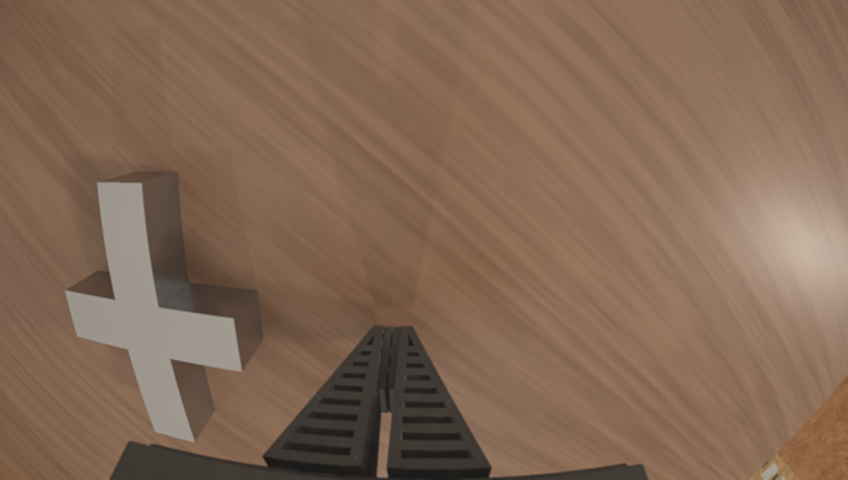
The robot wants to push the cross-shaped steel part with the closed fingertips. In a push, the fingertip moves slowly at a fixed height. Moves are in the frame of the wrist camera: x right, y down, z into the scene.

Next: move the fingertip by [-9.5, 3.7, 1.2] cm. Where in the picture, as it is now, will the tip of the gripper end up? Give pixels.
[172, 404]

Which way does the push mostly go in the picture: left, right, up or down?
left

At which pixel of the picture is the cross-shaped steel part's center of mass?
[157, 316]

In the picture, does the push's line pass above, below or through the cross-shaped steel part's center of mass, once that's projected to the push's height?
Below it

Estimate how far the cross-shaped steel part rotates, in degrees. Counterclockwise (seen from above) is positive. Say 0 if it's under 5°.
-25
